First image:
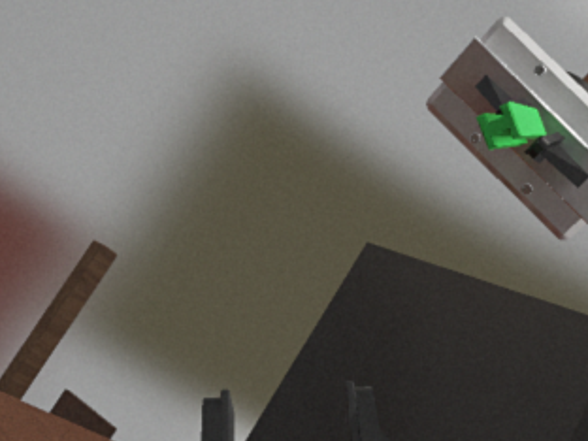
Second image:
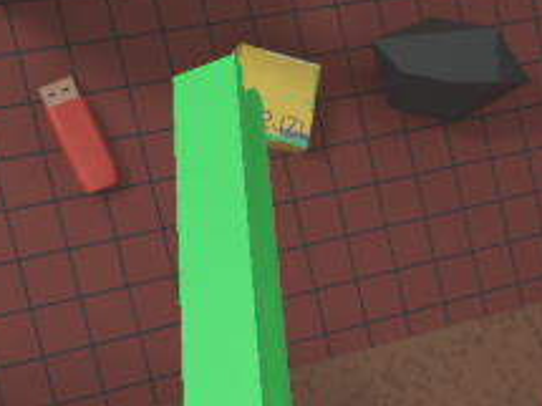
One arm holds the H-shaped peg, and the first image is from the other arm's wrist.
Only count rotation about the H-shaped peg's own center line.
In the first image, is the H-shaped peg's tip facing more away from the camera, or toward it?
toward
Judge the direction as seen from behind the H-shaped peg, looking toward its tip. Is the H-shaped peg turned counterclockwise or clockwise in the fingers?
counterclockwise
